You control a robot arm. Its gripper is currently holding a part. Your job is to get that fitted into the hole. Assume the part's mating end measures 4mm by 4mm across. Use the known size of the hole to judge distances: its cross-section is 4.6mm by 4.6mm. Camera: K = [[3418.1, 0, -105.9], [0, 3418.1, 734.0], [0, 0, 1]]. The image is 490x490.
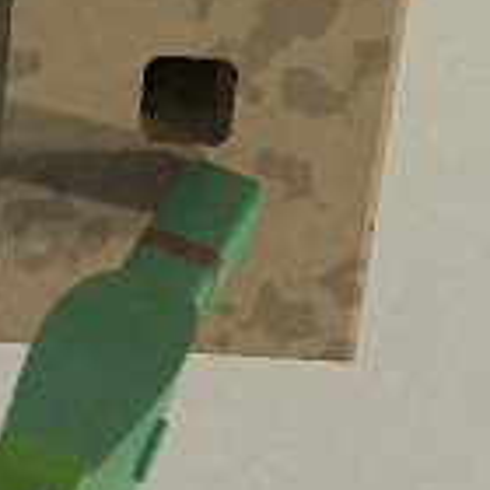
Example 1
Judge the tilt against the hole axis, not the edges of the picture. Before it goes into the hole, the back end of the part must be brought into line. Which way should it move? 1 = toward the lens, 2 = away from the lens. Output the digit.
2
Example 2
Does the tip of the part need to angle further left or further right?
Further left
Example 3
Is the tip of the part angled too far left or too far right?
Too far right
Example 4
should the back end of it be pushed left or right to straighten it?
right
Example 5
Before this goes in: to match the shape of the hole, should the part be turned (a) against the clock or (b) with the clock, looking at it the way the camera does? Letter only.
a
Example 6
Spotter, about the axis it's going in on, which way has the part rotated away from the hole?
Clockwise
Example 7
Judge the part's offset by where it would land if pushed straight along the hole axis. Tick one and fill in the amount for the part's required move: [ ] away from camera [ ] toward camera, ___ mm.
Toward camera, 4.9 mm
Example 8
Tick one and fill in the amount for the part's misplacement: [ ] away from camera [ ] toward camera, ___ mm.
Away from camera, 4.9 mm
